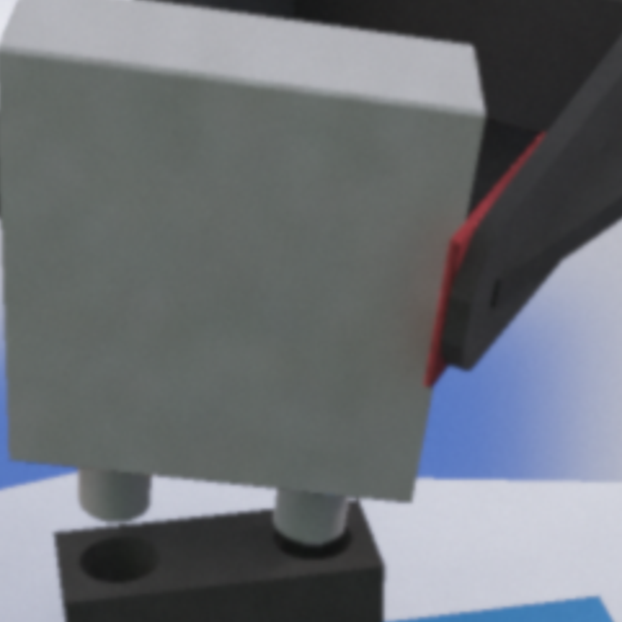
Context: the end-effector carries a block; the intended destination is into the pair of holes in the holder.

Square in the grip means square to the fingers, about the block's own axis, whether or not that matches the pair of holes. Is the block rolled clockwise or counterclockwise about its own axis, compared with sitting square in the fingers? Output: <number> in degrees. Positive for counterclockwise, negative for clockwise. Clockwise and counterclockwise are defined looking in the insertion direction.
22

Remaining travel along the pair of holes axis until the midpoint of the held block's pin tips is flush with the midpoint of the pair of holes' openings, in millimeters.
2.3 mm

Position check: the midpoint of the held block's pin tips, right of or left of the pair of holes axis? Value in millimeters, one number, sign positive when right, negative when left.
-0.4

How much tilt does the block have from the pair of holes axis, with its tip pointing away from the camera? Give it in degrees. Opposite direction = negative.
2

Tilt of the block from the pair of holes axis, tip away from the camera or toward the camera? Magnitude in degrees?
away, 2 degrees

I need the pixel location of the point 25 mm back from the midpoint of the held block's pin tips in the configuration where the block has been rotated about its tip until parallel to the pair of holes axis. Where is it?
[199, 316]

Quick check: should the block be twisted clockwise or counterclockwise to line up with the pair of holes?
counterclockwise

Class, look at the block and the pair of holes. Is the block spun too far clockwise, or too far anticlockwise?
clockwise

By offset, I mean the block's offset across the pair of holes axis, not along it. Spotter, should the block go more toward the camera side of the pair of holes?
Yes

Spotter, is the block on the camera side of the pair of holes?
No

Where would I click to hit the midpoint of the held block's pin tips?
[211, 515]

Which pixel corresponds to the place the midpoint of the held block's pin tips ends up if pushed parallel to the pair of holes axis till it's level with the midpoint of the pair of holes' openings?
[212, 531]

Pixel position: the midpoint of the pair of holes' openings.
[217, 548]
